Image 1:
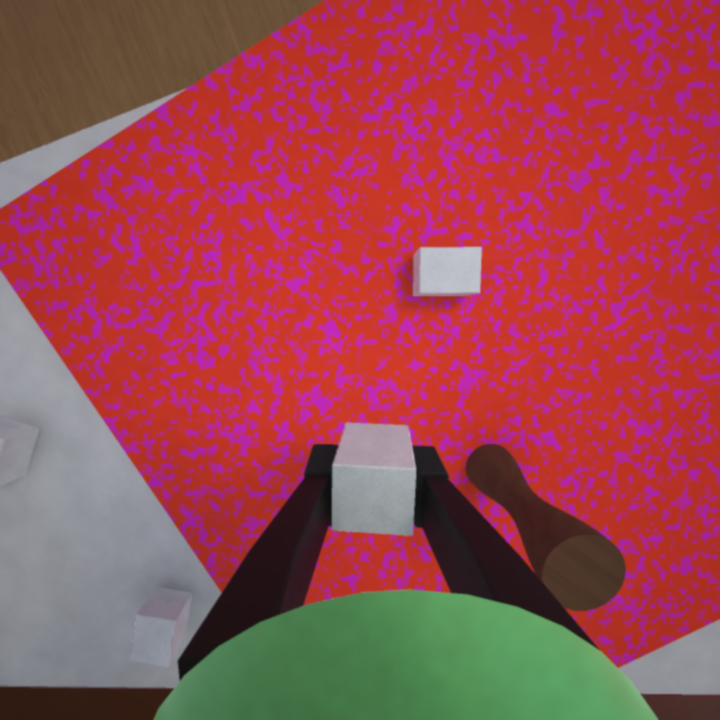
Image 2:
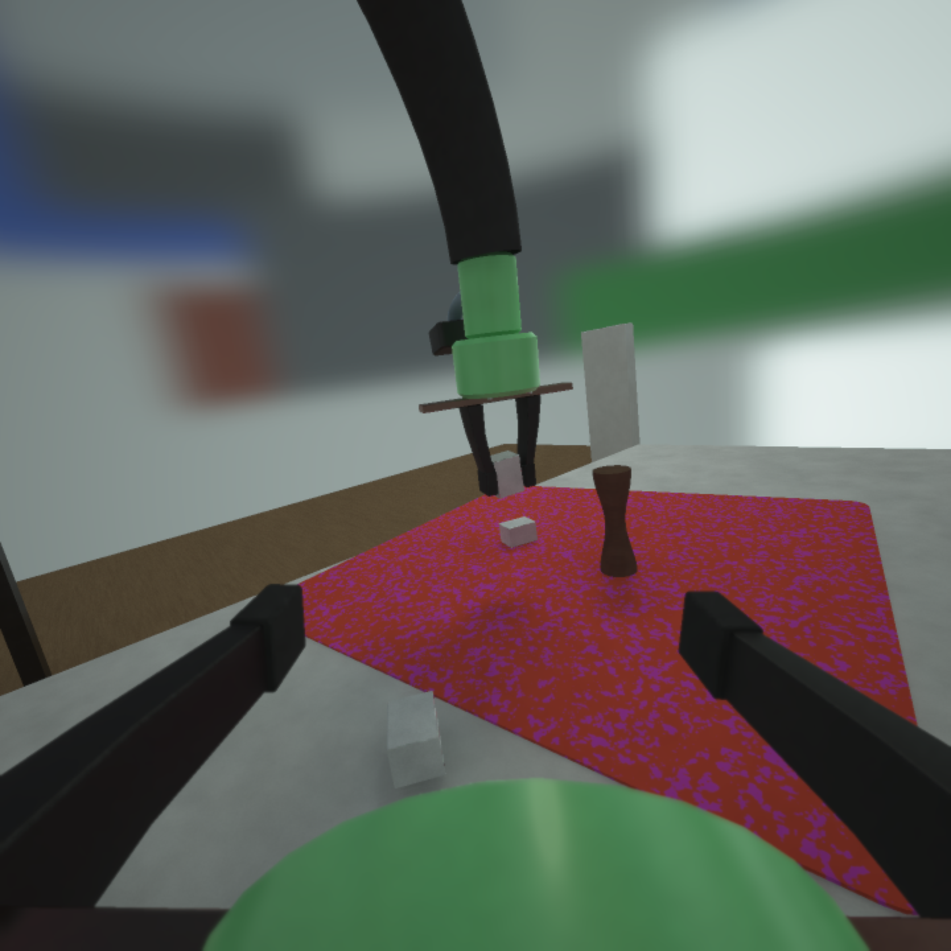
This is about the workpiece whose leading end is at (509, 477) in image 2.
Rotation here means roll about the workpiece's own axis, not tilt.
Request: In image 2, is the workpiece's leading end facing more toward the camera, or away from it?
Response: toward

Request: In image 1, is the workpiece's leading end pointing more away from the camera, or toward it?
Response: away

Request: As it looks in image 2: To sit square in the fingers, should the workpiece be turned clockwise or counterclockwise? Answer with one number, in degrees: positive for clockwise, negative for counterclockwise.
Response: 4.4
